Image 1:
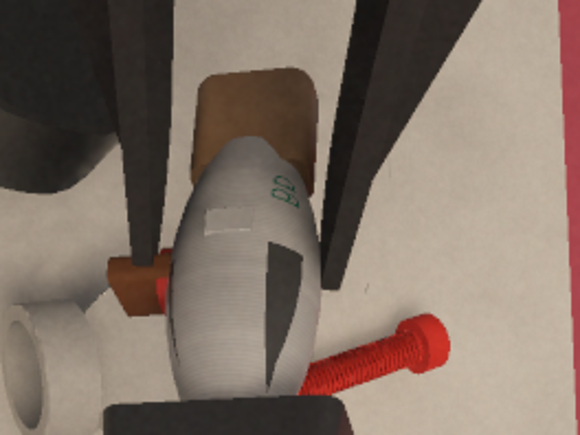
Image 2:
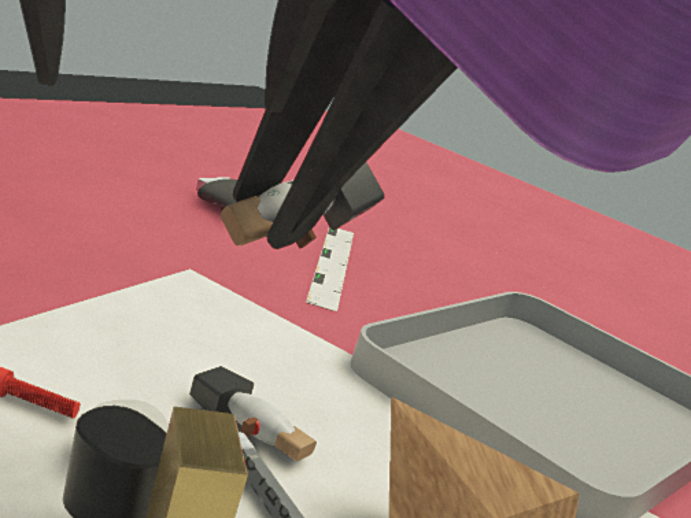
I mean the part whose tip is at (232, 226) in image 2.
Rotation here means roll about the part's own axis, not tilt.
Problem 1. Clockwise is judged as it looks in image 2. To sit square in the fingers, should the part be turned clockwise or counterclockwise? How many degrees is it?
16.7° counterclockwise
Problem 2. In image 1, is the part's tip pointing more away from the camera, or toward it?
away
